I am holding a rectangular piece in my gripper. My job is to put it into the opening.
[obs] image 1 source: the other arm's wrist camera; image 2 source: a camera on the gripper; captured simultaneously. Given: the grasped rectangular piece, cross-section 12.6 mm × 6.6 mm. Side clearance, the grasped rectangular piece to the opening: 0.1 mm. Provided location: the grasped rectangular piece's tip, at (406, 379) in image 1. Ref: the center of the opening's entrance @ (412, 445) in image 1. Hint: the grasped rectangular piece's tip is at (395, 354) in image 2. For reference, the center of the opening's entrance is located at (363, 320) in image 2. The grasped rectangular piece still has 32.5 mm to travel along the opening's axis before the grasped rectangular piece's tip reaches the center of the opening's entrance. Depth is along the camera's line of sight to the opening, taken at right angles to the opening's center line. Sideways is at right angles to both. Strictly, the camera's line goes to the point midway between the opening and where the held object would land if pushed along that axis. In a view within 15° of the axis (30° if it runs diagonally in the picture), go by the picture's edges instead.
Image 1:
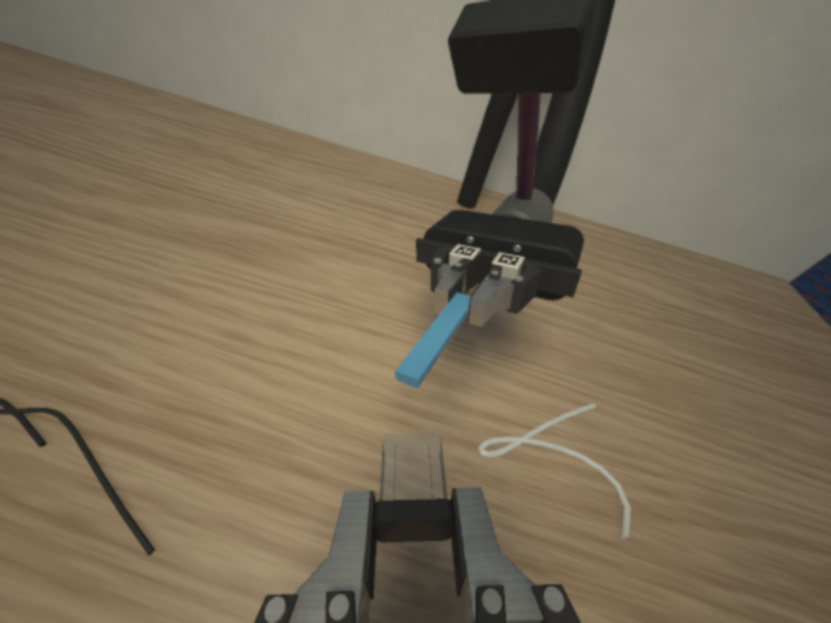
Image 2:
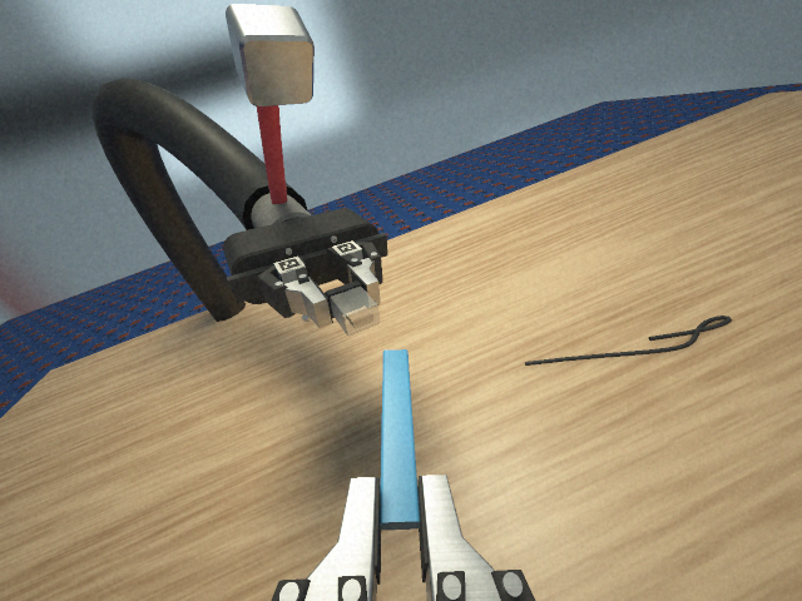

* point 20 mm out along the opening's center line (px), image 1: (411, 401)
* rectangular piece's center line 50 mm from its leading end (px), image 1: (449, 320)
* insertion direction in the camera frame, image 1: [0.03, 0.60, -0.80]
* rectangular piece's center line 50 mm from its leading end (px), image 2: (398, 451)
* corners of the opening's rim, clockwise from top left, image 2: (352, 320), (372, 312), (373, 321), (354, 329)
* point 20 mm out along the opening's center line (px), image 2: (380, 341)
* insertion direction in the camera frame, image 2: [-0.53, -0.49, 0.69]
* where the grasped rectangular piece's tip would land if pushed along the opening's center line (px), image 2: (366, 320)
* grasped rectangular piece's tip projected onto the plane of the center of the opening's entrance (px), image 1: (407, 445)
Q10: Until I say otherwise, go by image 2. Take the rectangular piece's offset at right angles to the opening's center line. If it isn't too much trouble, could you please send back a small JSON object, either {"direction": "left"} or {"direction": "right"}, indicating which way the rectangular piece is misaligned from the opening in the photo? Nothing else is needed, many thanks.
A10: {"direction": "right"}
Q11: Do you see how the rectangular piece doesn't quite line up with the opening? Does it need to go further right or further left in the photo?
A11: It needs to go further left.
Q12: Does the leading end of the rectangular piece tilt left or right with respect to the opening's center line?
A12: right
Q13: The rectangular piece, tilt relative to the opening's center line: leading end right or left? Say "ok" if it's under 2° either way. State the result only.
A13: right
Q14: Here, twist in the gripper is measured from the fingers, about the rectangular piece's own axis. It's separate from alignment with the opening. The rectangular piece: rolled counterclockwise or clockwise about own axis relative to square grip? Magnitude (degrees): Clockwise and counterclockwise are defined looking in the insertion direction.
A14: 0°
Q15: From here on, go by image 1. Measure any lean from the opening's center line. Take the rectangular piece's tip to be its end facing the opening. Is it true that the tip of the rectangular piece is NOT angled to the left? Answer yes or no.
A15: no
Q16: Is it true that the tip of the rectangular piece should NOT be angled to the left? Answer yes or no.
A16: yes
